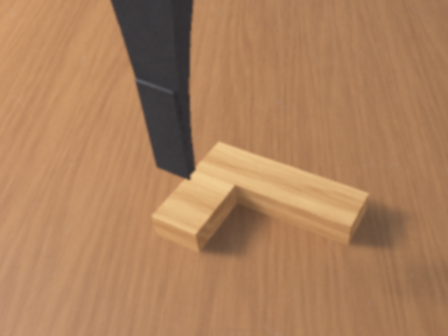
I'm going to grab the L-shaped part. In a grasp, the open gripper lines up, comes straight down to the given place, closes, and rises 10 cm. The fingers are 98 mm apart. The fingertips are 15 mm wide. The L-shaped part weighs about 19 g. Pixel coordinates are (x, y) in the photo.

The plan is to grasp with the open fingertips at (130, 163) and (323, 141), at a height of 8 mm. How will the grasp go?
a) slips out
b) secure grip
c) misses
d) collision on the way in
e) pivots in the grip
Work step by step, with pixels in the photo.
Way in: clear.
The fingers overlap it by 5 mm from their tips.
They meet a corner or a slope.
That's too steep for friction to hold.
Answer: a
